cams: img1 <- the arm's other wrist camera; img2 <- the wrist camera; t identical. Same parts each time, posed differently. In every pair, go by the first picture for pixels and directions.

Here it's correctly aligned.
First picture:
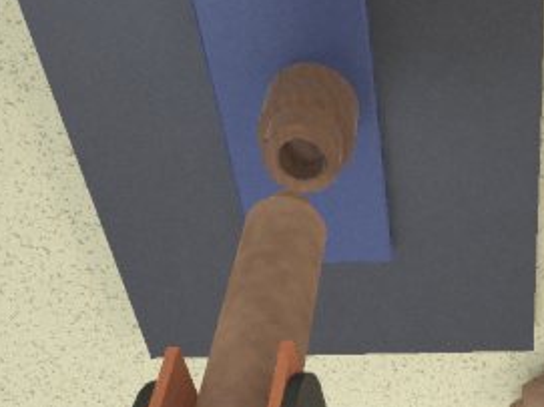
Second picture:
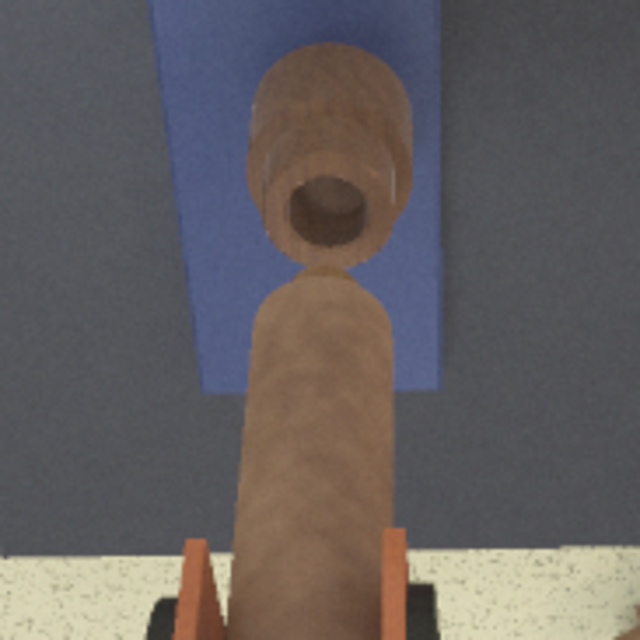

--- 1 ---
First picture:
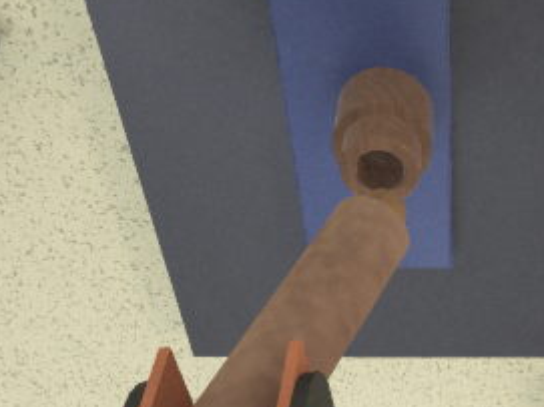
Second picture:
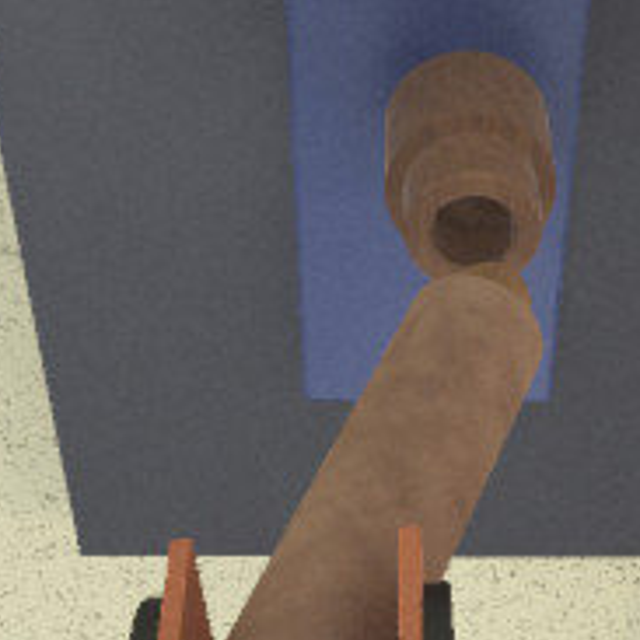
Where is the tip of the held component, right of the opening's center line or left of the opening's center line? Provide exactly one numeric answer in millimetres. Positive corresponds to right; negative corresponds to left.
1.8
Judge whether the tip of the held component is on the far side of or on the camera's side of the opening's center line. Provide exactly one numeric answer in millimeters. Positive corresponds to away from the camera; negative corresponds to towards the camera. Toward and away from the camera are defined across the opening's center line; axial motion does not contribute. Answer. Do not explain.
-0.4

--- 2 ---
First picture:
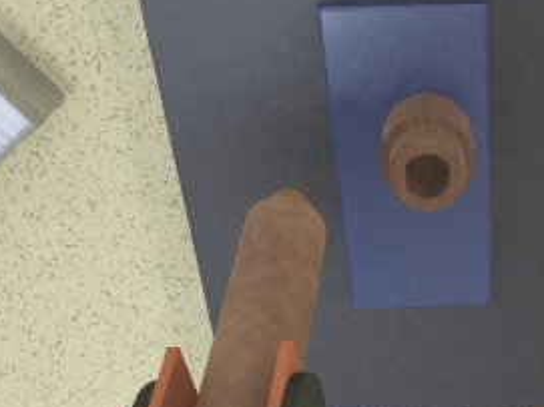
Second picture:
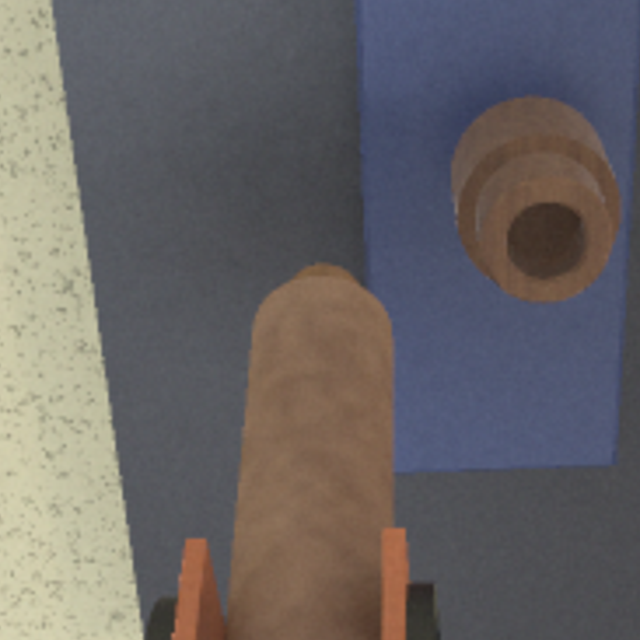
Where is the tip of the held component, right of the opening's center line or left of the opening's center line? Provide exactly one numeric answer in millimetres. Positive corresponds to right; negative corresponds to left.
-23.4
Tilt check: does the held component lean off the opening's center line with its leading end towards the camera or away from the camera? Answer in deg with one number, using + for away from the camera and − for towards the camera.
-11
